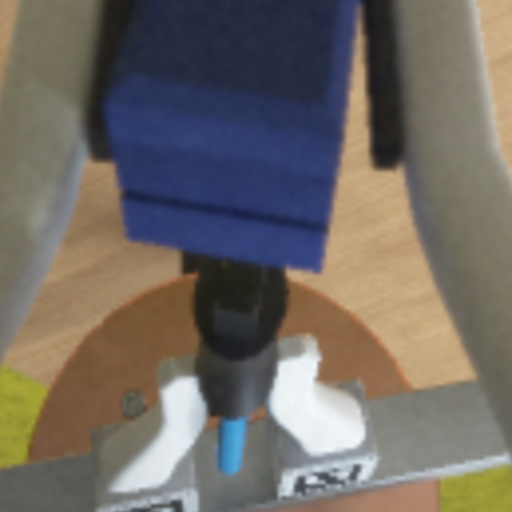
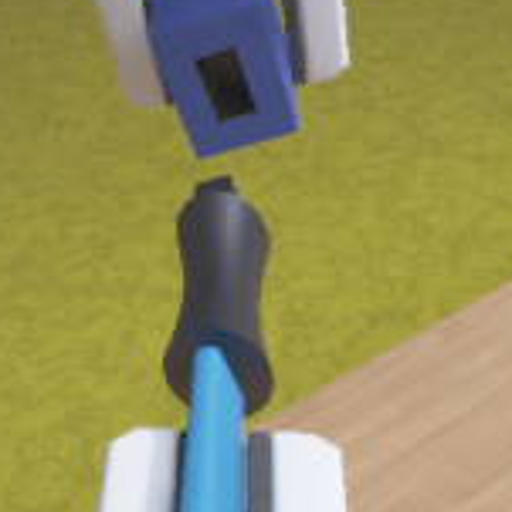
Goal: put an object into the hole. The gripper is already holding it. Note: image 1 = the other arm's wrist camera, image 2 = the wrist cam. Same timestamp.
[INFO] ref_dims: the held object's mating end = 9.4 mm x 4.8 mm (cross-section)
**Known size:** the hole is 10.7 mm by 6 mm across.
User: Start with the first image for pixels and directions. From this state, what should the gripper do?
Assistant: It's lined up and straight, so push it straight in.

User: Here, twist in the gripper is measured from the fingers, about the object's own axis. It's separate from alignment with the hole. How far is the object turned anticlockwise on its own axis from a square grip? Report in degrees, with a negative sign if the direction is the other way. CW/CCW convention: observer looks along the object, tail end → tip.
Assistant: 20
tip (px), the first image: (242, 272)
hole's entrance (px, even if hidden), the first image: (244, 143)
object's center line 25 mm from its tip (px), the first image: (237, 348)
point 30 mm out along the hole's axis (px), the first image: (240, 275)
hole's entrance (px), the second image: (226, 87)
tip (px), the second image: (224, 206)
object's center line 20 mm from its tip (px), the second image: (221, 312)
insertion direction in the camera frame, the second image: [0.01, -0.74, 0.68]
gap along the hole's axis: 30.0 mm
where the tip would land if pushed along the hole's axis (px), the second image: (227, 88)
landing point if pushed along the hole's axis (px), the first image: (246, 141)
